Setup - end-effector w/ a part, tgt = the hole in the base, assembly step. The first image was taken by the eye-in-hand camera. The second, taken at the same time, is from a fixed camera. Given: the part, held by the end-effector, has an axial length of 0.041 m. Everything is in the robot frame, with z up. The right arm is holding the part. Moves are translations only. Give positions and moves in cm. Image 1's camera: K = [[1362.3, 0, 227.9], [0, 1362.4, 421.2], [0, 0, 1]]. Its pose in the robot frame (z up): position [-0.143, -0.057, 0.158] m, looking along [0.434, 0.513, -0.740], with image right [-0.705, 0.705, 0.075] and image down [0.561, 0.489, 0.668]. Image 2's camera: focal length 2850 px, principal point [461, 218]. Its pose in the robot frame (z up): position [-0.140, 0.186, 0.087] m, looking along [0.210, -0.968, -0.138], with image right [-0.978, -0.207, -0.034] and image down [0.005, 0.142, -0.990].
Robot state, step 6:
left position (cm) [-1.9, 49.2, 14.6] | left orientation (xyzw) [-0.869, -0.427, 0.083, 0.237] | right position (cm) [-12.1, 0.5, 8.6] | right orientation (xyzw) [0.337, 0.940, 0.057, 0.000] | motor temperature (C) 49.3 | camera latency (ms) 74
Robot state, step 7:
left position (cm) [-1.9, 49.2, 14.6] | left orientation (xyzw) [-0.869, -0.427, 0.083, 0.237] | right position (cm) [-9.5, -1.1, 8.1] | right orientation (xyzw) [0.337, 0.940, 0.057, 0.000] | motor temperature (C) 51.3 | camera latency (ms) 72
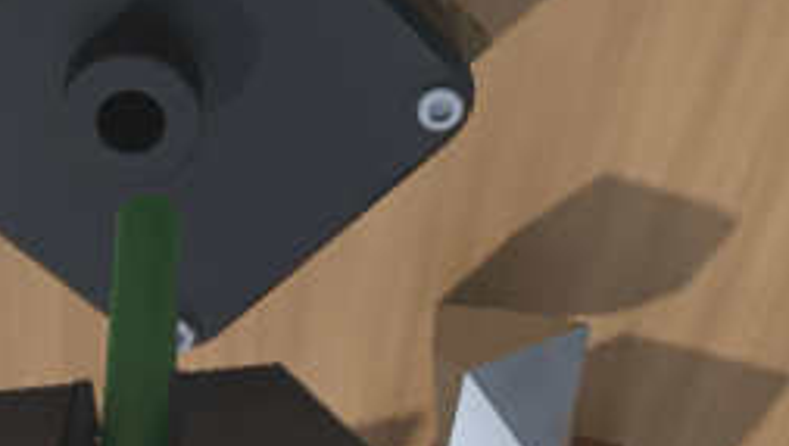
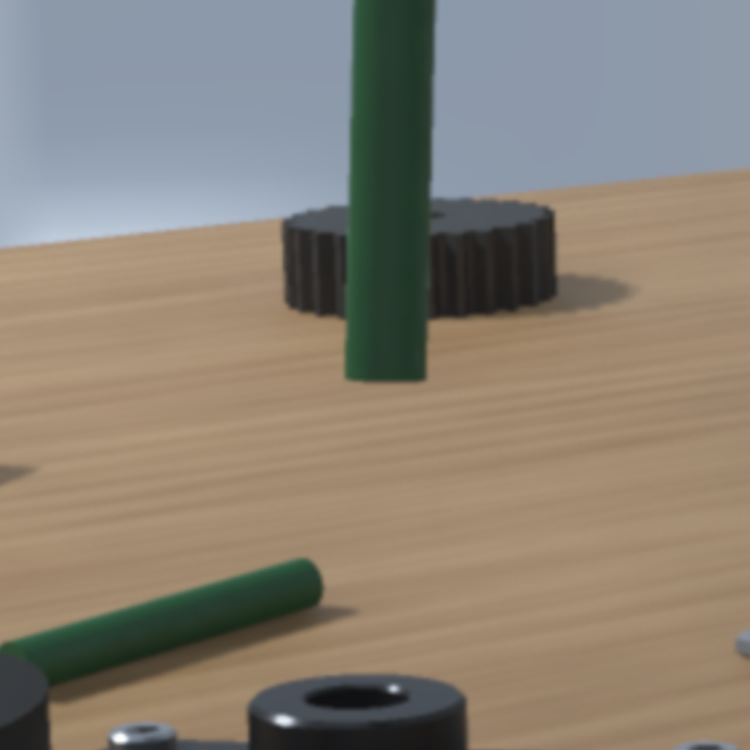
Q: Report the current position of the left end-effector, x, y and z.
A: [-1.9, 49.2, 14.6]

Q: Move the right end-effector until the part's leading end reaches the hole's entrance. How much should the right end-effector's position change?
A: [0.3, 0.1, -2.3]

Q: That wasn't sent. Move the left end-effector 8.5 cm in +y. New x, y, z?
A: [-1.9, 57.7, 14.6]
